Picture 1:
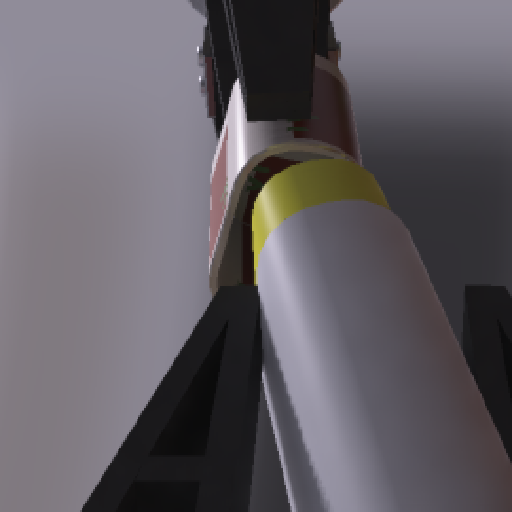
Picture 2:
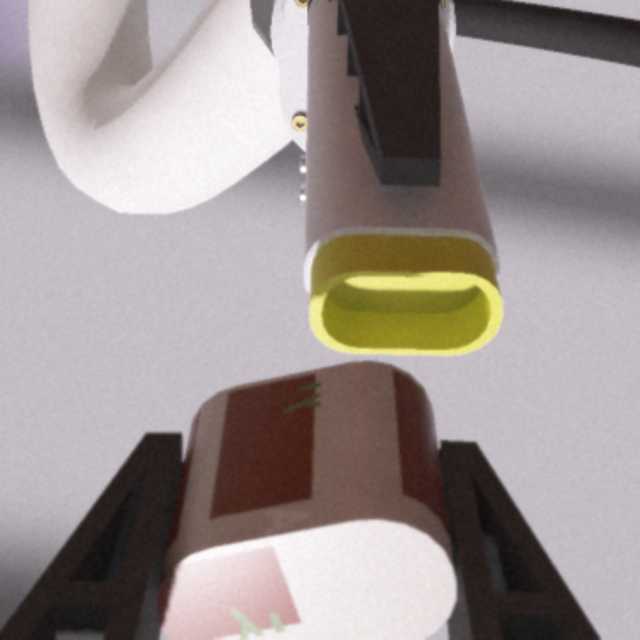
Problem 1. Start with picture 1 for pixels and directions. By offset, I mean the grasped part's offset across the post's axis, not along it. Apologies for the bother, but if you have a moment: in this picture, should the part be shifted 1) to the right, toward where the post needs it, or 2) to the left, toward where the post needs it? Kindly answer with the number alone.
1

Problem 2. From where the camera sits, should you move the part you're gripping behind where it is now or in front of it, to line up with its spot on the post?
In front

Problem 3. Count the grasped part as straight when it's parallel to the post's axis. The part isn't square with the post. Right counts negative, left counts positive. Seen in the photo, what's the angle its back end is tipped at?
-7°

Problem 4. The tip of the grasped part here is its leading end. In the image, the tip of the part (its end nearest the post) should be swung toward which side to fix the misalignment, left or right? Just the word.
right

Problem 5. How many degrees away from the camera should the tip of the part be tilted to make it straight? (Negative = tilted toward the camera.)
3°

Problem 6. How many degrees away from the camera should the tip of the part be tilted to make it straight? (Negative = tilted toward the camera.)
3°

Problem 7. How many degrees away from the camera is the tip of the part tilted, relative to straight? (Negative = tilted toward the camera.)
-3°
